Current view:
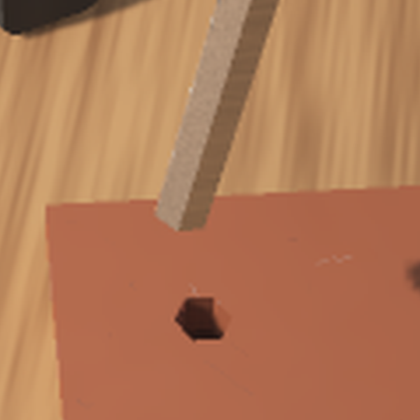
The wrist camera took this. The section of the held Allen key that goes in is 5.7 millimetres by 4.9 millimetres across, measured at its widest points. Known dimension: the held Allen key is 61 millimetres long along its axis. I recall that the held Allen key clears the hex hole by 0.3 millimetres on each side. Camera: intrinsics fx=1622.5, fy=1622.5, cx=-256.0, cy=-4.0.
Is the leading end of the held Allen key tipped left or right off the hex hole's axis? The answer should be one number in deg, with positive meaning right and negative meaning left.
-10
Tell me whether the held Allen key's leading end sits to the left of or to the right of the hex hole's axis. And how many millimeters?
3 mm left
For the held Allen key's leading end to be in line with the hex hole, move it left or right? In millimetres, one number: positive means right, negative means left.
3
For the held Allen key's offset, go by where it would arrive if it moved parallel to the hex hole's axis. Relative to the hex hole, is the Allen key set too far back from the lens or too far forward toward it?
Too far forward toward the lens, 3 mm.
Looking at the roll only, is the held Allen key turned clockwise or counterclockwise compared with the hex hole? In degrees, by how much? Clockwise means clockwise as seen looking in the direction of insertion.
15° counterclockwise
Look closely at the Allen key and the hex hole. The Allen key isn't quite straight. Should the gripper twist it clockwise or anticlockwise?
clockwise
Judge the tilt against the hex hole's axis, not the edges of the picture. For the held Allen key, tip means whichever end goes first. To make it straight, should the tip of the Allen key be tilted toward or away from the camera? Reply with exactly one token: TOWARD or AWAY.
AWAY
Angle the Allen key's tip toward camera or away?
away
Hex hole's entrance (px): x=203, y=318
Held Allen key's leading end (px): x=180, y=214
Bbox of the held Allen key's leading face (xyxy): [154, 195, 206, 233]
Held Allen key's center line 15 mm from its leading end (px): x=214, y=107
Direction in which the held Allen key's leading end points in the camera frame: [-0.04, 0.77, 0.64]
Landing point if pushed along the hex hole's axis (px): x=174, y=335
